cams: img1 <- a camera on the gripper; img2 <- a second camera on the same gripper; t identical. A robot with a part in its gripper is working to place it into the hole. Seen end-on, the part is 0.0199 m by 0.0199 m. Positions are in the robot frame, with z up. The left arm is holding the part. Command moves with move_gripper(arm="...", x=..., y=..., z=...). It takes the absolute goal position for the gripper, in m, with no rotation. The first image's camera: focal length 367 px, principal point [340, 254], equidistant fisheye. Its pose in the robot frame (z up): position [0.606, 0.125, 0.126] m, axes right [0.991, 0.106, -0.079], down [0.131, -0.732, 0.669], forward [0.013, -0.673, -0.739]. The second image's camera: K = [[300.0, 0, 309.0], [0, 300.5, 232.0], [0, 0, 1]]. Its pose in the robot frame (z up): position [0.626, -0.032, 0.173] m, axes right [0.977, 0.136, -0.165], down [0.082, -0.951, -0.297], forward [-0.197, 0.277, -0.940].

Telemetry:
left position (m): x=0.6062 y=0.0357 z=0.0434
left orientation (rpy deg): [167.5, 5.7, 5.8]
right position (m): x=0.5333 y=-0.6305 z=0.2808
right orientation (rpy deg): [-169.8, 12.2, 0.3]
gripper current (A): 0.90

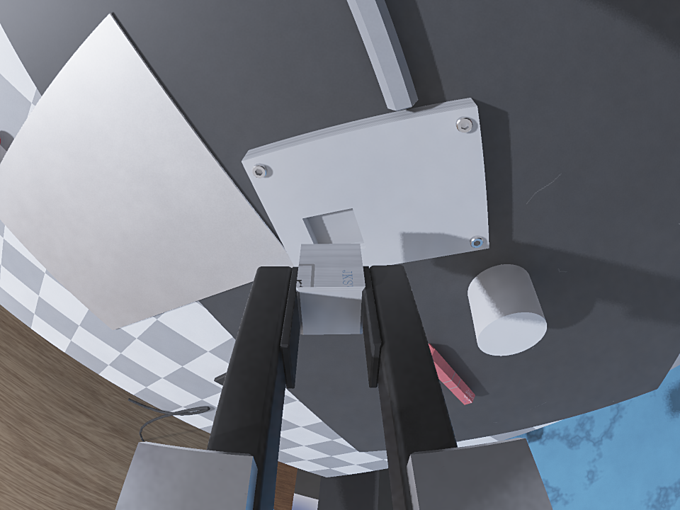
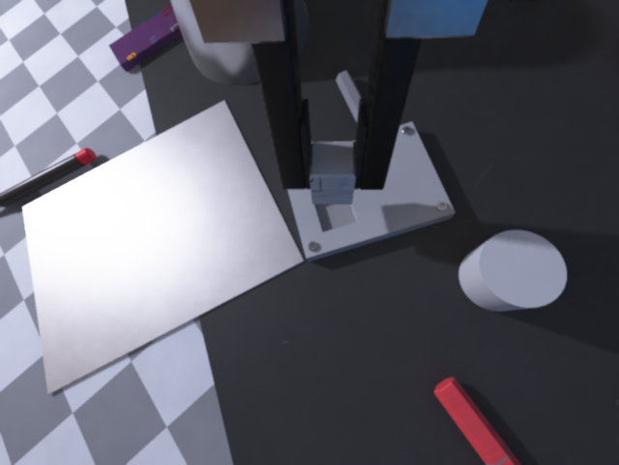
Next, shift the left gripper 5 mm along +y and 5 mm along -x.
move_gripper(arm="left", x=0.6012, y=0.0407, z=0.0434)
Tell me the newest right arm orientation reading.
[-169.8, 12.2, 0.3]
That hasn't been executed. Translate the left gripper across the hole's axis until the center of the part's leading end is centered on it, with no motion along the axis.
move_gripper(arm="left", x=0.6059, y=0.0321, z=0.0434)
